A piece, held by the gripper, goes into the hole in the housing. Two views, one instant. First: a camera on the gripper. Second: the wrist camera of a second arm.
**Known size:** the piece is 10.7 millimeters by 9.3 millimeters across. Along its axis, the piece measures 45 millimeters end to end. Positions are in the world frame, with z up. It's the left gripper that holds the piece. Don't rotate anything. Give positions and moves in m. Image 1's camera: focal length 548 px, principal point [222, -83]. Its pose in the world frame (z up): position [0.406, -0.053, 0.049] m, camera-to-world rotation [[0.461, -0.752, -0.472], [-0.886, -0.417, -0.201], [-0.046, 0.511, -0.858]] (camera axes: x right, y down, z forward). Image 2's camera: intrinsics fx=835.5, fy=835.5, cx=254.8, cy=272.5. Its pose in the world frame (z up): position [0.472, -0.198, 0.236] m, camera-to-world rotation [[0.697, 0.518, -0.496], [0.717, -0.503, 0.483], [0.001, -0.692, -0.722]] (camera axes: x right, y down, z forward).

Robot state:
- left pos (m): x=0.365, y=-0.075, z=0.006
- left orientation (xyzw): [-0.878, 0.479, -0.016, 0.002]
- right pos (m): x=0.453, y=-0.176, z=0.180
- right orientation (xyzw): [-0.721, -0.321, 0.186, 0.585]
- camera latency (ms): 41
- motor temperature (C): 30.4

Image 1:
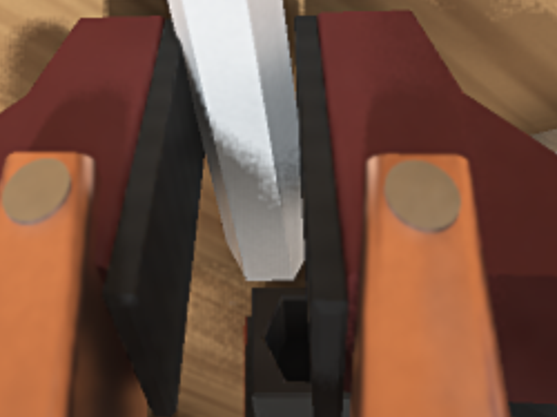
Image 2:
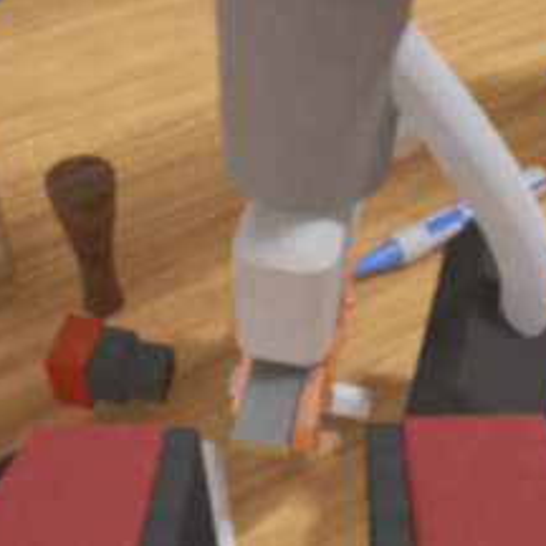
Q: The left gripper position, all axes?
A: x=0.365, y=-0.075, z=0.006

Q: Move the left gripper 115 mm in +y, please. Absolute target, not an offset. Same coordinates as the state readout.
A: x=0.365, y=0.040, z=0.006
